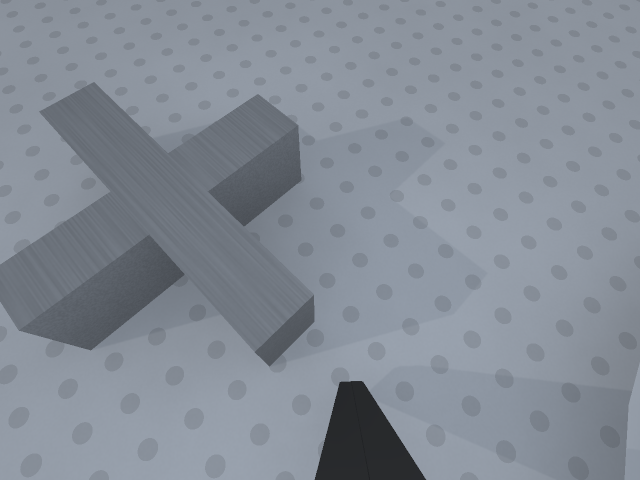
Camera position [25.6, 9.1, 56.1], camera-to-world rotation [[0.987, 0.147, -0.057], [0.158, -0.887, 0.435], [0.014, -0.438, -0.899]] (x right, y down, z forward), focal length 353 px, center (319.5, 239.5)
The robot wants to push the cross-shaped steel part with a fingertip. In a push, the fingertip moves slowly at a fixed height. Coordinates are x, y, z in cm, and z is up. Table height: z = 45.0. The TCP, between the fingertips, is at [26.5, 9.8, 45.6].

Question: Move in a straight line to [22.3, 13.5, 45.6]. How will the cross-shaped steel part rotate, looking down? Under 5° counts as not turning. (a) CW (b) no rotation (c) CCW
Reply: c

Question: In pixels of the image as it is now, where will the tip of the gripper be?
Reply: [235, 247]
